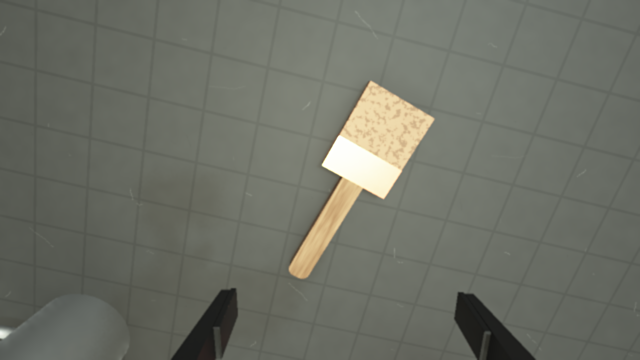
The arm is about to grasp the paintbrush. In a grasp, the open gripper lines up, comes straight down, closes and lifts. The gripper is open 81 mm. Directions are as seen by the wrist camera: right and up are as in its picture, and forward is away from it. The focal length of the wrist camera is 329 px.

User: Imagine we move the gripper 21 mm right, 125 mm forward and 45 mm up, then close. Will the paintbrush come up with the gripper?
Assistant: No

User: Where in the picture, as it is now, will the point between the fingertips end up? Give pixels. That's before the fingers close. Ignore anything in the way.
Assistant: (361, 180)
